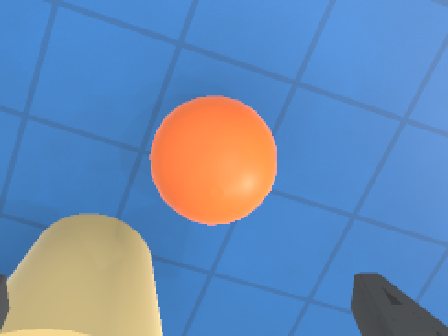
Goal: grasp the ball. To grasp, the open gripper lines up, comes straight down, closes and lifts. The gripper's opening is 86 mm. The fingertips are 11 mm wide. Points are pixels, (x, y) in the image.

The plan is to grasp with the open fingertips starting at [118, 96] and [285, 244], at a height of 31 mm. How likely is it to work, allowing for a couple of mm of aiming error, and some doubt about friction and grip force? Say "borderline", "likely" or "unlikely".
borderline
